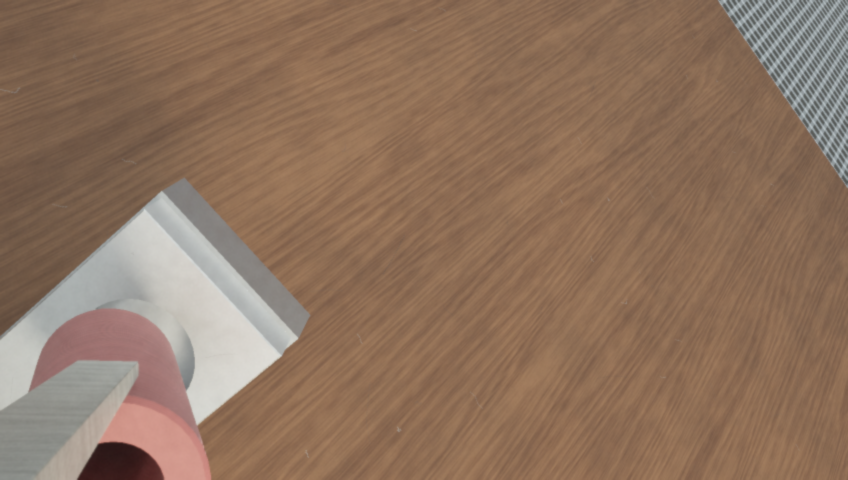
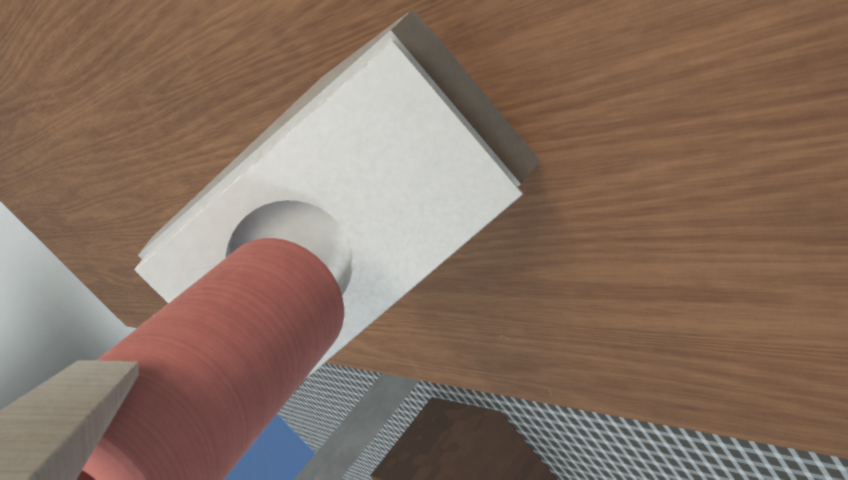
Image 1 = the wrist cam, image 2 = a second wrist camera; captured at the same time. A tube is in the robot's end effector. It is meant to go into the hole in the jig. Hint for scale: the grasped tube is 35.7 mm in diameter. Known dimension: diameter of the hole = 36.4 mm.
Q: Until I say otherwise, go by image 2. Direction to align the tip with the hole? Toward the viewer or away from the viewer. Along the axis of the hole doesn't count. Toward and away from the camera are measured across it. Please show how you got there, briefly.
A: Image 2: tip at x=281, y=300, hole at x=289, y=262
Image 1: tip at x=107, y=374, hole at x=133, y=357
Let g be the gap along the axis, d the offset away from image 2's camera, and s the offset to the right in image 2
s ≈ -0.3 mm
In image 2 it looks 10.4 mm out along the axis: 0.28 g + 0.96 d = 10.4
In image 1 it looks 7.5 mm out along the axis: 0.49 g - 0.74 d + 0.46 s = 7.5
Solving: g = 22.2 mm, d = 4.4 mm
Answer: toward
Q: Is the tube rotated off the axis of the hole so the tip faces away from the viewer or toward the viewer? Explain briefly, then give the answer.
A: Tip at x=281, y=300
50 mm back along its center line: x=182, y=399
If it were straight, that would be at x=266, y=375
The difference has a component of 44.2 px away from the viewer
At about 4.36 px/mm, that's 44.2 / 4.36 = 10.1 mm
Its back end leans asin(10.1 / 50) = 12° that way, so its tip points toward the viewer
Answer: toward
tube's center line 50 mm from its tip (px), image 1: x=108, y=430
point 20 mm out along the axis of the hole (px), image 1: x=107, y=385
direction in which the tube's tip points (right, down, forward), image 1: [-0.33, -0.11, 0.94]
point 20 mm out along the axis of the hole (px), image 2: x=285, y=282
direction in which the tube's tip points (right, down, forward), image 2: [0.29, -0.36, 0.89]
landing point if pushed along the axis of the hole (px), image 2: x=285, y=276
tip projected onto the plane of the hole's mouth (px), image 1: x=136, y=344
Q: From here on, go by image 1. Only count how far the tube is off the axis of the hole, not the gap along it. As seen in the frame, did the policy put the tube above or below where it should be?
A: Above
